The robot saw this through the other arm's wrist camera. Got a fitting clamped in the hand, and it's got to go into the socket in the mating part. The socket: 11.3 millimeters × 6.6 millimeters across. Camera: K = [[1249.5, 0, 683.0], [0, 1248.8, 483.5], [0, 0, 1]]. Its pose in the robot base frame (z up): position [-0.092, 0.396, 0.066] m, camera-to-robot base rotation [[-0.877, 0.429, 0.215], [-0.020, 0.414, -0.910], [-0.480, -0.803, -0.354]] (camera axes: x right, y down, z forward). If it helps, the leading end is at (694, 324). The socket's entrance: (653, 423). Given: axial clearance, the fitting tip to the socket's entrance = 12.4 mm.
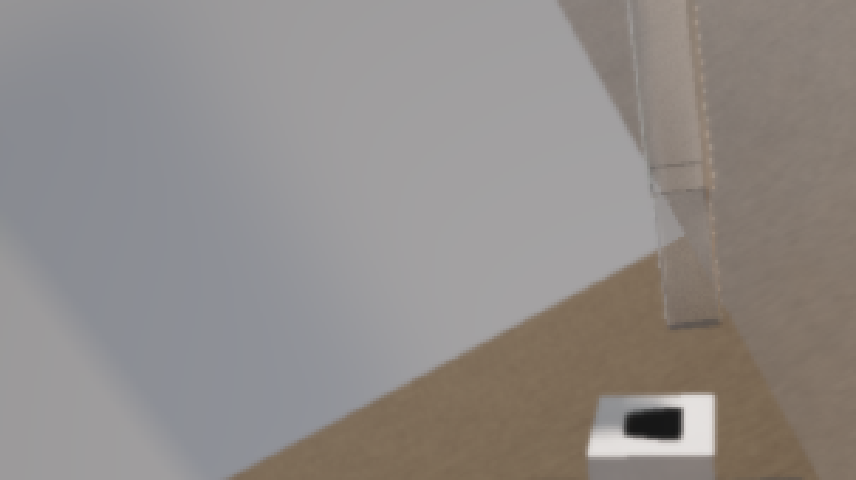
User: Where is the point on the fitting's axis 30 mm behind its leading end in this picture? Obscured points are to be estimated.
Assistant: (665, 55)

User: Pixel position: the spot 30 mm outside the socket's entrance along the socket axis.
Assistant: (645, 172)

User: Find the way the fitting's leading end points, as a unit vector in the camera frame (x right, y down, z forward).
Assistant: [0.11, 0.97, 0.21]

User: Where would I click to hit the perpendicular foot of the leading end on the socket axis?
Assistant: (650, 325)

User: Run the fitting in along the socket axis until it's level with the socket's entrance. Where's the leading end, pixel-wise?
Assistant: (695, 423)

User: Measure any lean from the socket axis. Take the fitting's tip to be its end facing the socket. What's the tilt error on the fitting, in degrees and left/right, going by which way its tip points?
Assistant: 5° right

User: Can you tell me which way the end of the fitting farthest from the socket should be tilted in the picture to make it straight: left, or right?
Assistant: Right

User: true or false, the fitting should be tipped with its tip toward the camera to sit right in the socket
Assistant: false

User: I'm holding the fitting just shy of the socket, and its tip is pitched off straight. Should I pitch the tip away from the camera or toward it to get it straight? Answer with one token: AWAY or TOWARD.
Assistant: AWAY

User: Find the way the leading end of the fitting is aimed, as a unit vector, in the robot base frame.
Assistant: [0.37, 0.21, -0.91]

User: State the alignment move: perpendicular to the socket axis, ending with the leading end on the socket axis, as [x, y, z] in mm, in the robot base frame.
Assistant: [4.5, -0.1, 2.4]

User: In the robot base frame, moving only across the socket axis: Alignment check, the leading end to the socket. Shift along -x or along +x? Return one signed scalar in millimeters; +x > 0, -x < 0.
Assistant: 4.5

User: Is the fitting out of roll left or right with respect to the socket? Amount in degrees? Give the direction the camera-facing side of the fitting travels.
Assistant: right, 4°
